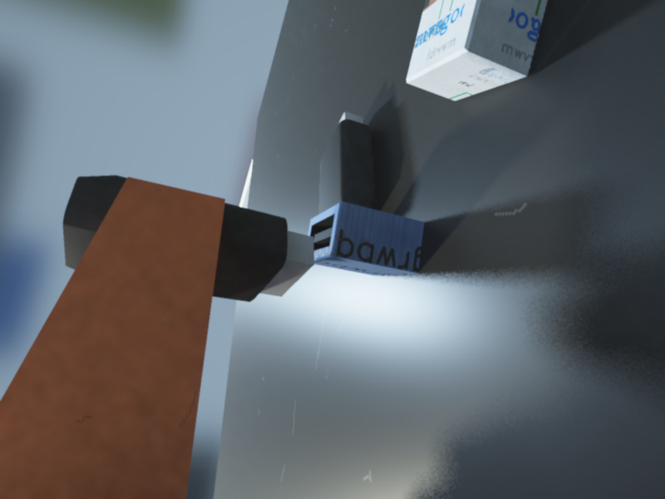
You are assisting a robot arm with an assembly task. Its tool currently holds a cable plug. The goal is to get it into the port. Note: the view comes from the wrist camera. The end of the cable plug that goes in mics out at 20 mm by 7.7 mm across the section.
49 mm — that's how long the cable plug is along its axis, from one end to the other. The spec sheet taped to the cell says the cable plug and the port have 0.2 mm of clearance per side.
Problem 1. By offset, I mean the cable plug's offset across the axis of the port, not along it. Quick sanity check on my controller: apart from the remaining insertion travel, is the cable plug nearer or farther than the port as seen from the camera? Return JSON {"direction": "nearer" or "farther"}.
{"direction": "nearer"}
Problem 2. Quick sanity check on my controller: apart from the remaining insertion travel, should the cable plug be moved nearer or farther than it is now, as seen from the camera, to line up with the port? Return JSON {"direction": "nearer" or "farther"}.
{"direction": "farther"}
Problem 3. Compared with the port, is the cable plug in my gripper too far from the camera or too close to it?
It's too close to the camera.
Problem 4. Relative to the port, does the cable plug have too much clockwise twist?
No.
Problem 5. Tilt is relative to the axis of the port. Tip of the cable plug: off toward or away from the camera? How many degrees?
Away, 7°
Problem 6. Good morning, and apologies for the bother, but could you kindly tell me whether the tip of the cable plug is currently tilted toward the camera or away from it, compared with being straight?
Away
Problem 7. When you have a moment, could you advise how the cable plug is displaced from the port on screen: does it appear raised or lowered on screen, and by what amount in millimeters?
Lowered, 9.7 mm
